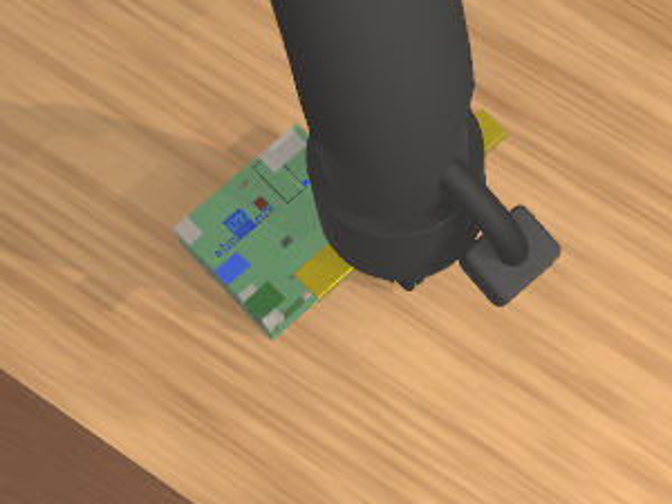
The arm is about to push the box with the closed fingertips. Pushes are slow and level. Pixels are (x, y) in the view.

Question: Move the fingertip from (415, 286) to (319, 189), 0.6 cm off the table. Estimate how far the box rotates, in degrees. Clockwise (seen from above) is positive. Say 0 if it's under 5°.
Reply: -36
